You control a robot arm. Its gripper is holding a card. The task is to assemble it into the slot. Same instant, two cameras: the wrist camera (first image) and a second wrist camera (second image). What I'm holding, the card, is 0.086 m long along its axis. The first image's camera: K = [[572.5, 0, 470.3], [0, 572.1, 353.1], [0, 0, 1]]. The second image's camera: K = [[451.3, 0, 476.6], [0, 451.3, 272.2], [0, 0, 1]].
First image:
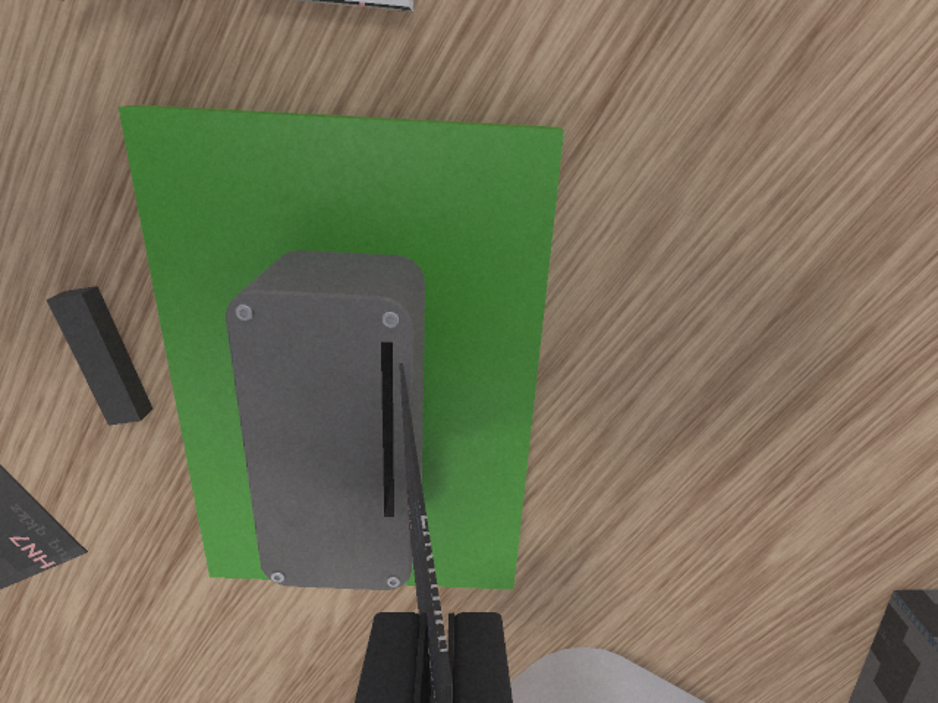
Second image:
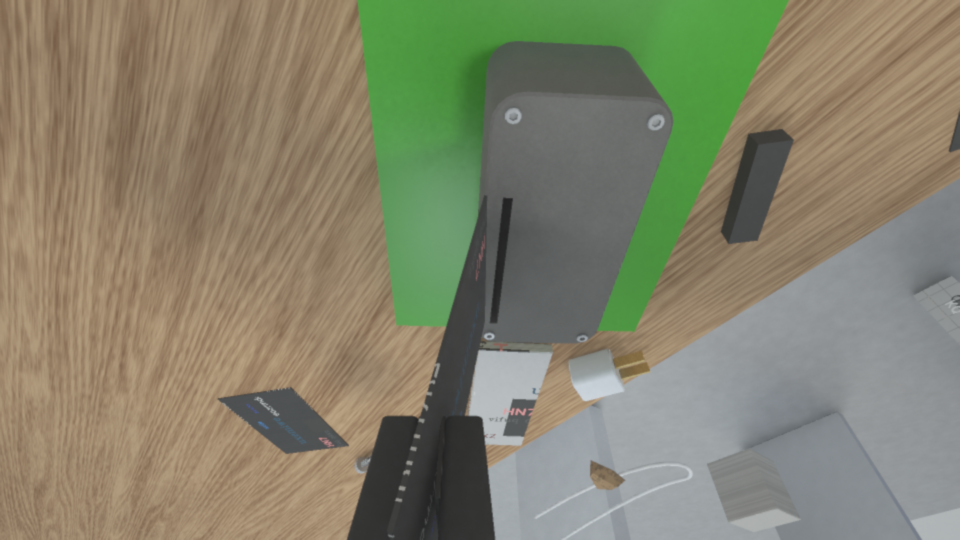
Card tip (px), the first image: (406, 452)
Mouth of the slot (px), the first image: (388, 436)
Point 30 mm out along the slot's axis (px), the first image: (369, 510)
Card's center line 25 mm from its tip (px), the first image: (414, 514)
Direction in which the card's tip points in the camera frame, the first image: [-0.17, -0.42, 0.89]
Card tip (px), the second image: (484, 266)
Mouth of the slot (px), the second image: (499, 268)
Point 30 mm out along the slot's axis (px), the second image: (504, 342)
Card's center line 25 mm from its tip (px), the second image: (470, 326)
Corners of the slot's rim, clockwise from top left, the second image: (502, 197), (513, 198), (497, 323), (489, 323)
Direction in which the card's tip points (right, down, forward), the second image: [0.17, -0.68, 0.71]
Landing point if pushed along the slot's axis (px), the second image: (484, 260)
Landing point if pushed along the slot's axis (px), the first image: (407, 447)

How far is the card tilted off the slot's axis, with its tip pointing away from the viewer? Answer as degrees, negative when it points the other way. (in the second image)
1

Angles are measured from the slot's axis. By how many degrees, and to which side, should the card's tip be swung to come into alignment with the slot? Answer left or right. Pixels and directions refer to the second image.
10 degrees, left

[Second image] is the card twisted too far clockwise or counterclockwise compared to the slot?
counterclockwise

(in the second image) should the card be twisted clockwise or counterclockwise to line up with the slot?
clockwise

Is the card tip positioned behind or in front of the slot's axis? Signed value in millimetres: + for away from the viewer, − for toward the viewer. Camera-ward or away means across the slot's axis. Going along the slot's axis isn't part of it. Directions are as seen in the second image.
-4

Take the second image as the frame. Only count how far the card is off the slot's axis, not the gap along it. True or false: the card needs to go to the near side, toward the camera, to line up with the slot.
False

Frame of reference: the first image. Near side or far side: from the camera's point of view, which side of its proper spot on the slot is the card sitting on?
Far side

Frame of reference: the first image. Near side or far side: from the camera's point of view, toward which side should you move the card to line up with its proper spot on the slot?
Near side

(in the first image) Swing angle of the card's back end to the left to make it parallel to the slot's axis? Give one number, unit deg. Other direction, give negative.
10

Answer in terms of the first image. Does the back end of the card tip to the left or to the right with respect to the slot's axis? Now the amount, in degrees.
10° right
